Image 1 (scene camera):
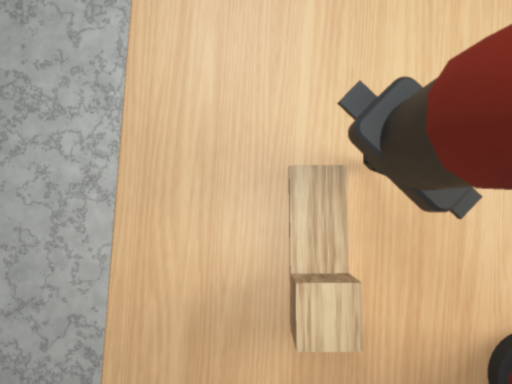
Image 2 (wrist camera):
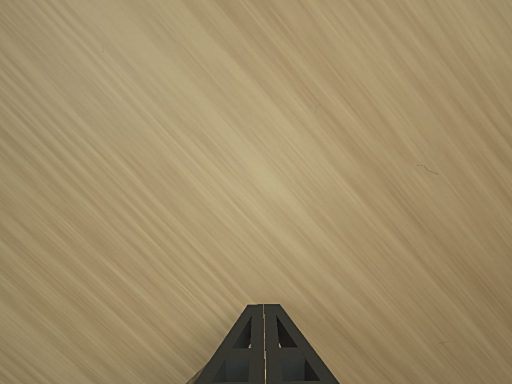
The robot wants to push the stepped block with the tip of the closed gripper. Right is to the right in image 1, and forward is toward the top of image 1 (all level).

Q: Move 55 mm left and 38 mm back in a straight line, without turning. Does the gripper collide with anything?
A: Yes.
